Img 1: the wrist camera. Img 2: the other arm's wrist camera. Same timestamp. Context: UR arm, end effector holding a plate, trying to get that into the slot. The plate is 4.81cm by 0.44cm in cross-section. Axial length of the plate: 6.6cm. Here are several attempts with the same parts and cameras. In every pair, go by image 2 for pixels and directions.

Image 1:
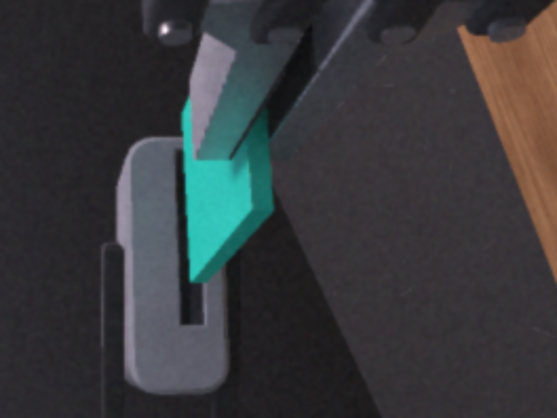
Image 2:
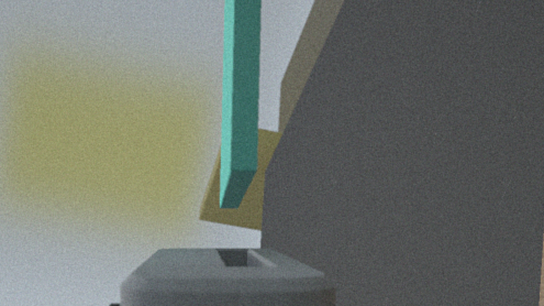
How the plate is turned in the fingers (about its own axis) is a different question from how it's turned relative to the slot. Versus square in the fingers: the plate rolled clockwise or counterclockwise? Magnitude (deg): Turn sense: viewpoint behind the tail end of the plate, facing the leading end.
0.0°
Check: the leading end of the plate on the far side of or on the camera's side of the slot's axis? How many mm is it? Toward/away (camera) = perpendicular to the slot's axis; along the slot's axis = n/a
Far side, 9.1 mm
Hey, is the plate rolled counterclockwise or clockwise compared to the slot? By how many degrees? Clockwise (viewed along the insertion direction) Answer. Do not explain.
0.0°
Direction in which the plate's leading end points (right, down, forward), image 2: [-0.02, 1.00, 0.01]

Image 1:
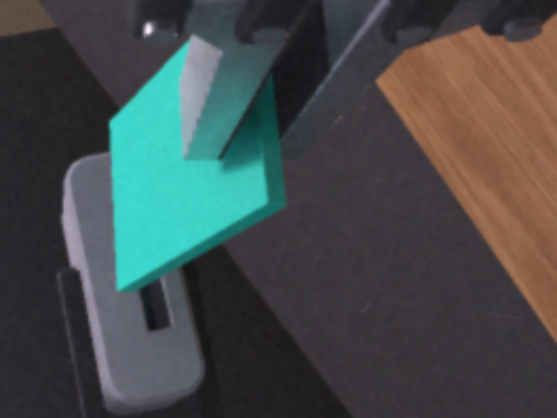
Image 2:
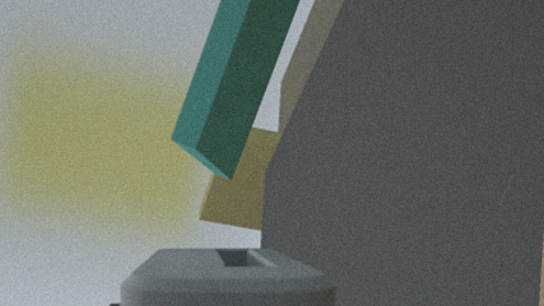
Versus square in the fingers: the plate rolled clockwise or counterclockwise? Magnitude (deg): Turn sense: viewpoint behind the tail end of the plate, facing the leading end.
Counterclockwise, 0.5°
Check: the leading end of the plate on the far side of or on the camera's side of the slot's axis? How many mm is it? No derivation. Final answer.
Far side, 6.7 mm
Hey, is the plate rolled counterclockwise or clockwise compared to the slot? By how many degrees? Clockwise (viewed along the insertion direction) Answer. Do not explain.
Clockwise, 10.4°
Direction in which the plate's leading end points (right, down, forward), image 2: [-0.35, 0.93, 0.13]

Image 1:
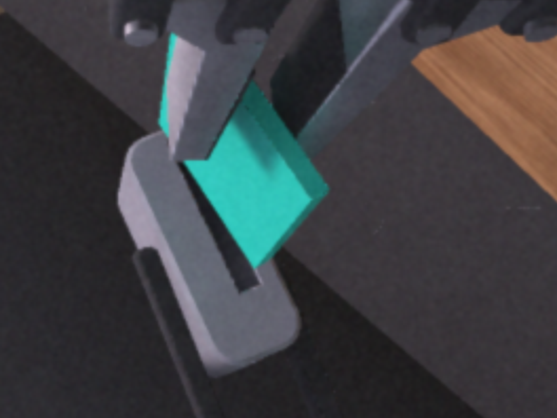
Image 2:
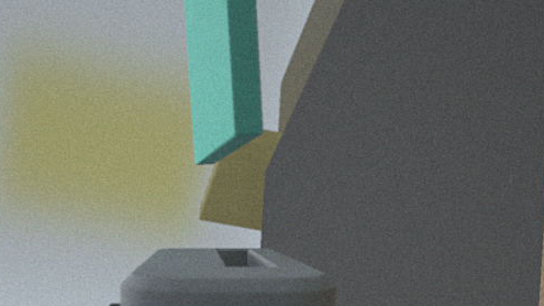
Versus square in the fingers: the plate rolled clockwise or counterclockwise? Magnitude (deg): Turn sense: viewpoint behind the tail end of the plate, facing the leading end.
Counterclockwise, 29.4°
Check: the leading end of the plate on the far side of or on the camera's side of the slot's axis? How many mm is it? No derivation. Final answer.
Far side, 1.2 mm
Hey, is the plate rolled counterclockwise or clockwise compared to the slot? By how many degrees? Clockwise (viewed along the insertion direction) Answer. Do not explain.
Counterclockwise, 7.3°
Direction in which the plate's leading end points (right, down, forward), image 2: [0.07, 0.99, 0.12]

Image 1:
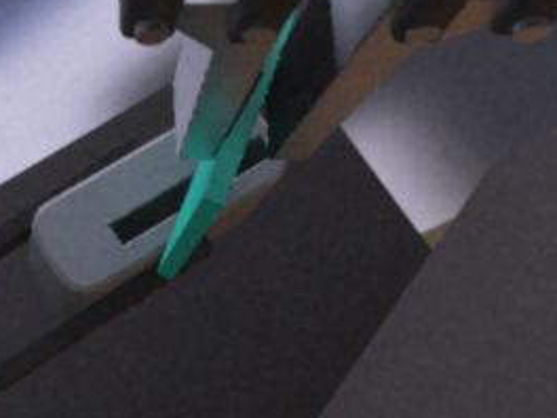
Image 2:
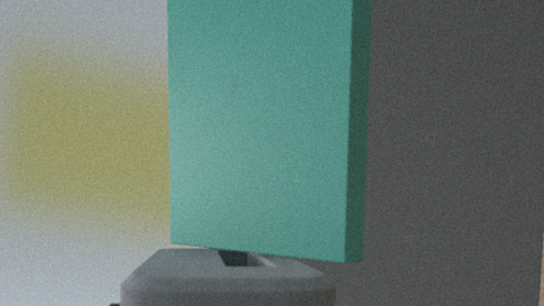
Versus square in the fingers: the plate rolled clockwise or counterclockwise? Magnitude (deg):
Clockwise, 22.6°
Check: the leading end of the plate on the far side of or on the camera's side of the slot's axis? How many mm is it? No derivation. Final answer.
Camera's side, 0.9 mm
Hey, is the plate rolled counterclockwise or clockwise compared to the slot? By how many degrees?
Counterclockwise, 35.9°
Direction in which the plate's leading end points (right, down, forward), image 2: [0.01, 0.99, 0.16]

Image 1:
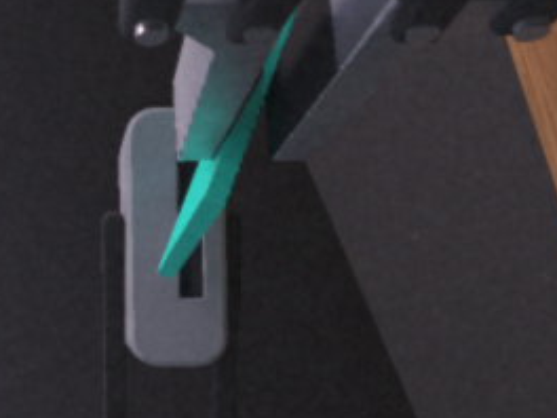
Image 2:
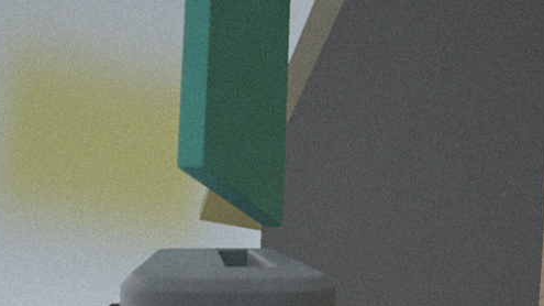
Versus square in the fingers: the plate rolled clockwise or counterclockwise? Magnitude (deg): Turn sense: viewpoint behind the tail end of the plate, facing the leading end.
Clockwise, 22.4°
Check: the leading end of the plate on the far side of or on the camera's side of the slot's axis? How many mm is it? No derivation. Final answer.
Far side, 2.5 mm
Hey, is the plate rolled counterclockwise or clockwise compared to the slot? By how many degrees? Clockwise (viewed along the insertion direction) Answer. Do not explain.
Clockwise, 22.4°
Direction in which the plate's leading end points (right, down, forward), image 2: [-0.05, 1.00, -0.08]

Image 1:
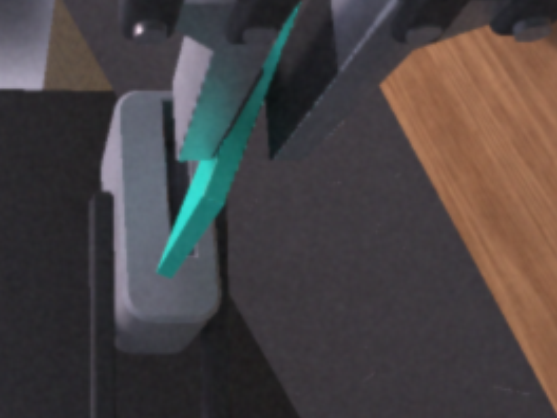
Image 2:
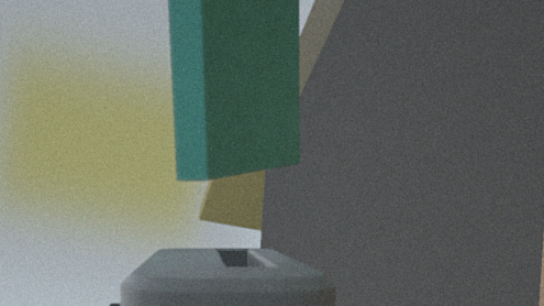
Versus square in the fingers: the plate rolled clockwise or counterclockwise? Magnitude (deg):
Clockwise, 23.0°
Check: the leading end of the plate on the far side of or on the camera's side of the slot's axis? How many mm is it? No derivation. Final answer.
Camera's side, 13.4 mm
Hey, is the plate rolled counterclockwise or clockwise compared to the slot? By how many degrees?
Clockwise, 23.0°
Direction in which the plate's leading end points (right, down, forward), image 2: [0.04, 0.97, 0.23]
